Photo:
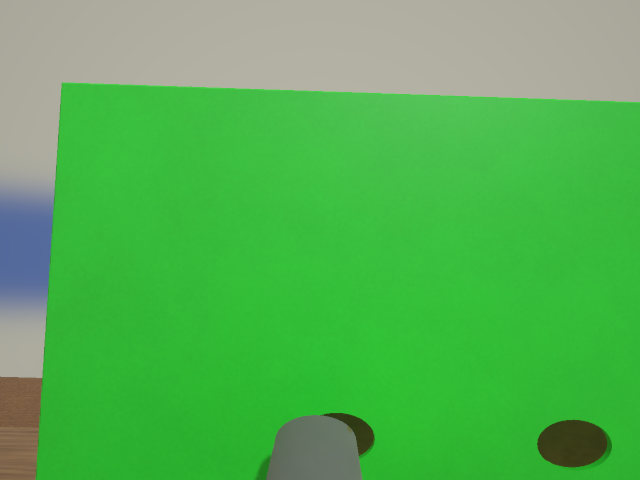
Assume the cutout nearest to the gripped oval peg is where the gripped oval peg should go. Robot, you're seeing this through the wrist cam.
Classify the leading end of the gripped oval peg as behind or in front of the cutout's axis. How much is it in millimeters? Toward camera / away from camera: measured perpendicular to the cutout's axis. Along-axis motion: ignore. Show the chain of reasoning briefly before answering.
Tip at [315, 440], cutout at [337, 438]
Gap along the axis ≈ 12.5 mm
Pushed straight in, it lands at [315, 423]
Its miss has a component of 16.9 px toward the viewer
Scale that way ≈ 4.99 px/mm
Offset = 16.9 / 4.99 = 3.4 mm
=> 3.4 mm in front
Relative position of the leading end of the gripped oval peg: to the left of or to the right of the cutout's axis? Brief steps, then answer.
Tip at [315, 440], cutout at [337, 438]
Gap along the axis ≈ 12.5 mm
Pushed straight in, it lands at [315, 423]
Its miss has a component of 20.4 px to the left
Scale that way ≈ 4.89 px/mm
Offset = 20.4 / 4.89 = 4.2 mm
=> left
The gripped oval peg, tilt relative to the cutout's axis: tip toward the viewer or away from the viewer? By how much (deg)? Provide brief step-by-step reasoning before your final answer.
Tip at [315, 440]
10 mm back along its center line: [314, 464]
If it were straight, that would be at [315, 458]
The difference has a component of 5.8 px away from the viewer
At about 6.25 px/mm, that's 5.8 / 6.25 = 0.9 mm
Its tail end leans asin(0.9 / 10) = 5° that way, so its tip points toward the viewer
=> 5° toward
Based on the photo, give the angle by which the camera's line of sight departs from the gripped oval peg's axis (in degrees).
21
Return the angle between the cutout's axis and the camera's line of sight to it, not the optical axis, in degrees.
16
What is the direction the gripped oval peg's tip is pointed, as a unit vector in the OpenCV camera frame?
[0.00, -0.02, 1.00]
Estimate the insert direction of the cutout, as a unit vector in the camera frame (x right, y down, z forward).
[-0.01, 0.07, 1.00]
